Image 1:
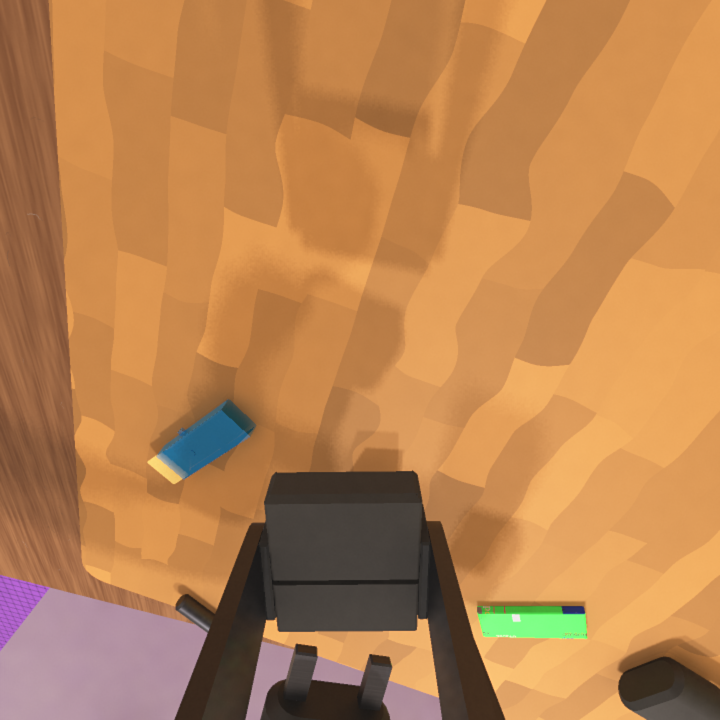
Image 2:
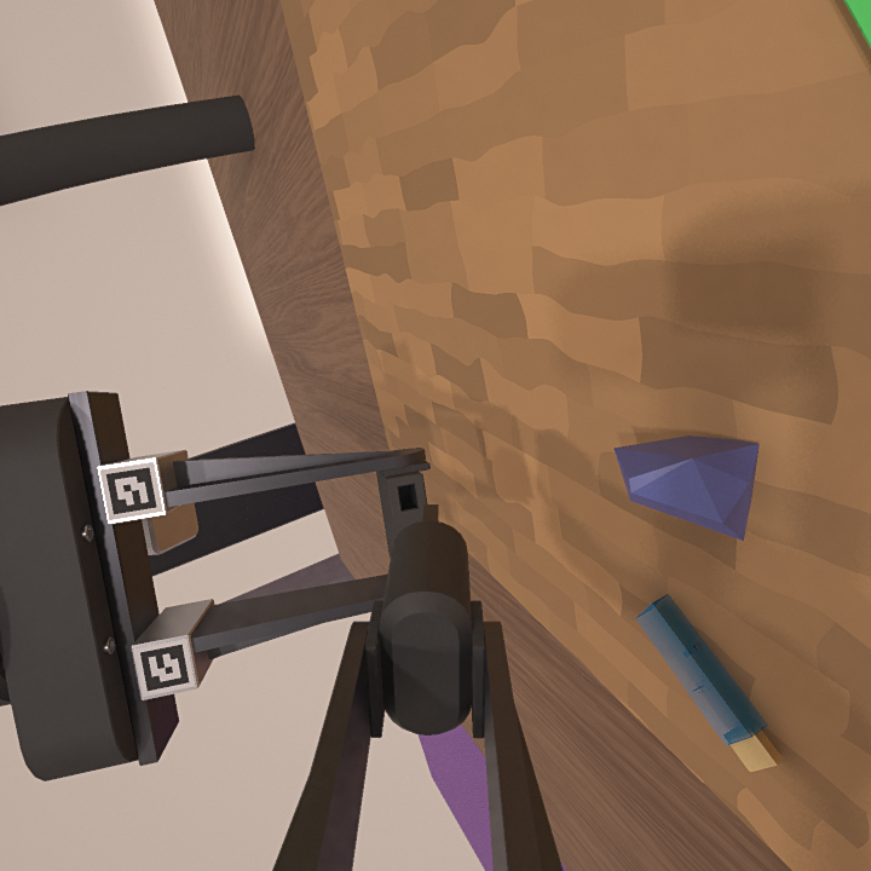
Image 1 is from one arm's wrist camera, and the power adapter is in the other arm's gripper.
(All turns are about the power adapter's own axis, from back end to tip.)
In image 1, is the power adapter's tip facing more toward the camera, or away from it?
toward
